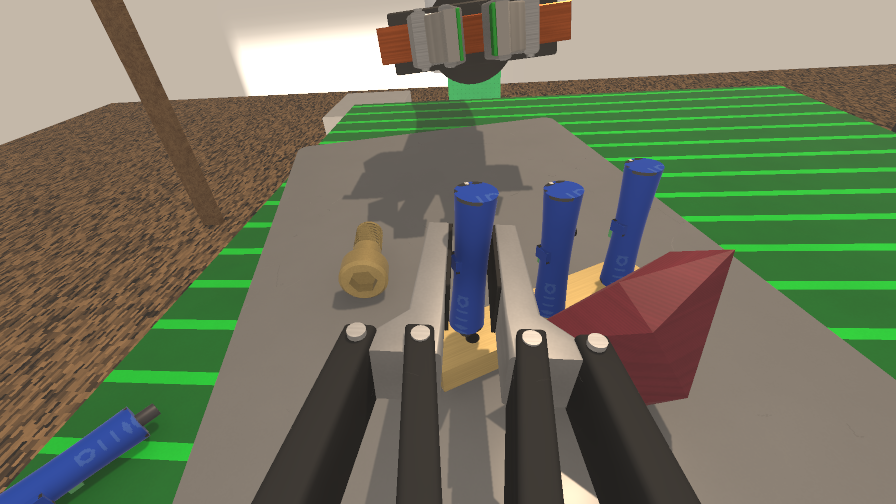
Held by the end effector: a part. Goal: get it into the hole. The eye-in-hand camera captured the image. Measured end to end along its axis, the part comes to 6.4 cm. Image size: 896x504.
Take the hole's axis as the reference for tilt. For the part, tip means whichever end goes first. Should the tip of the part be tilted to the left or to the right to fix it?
The tip should be tilted to the right.

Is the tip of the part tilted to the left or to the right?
The tip is tilted to the left.

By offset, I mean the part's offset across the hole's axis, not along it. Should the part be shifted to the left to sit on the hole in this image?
No

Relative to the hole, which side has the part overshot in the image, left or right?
Left
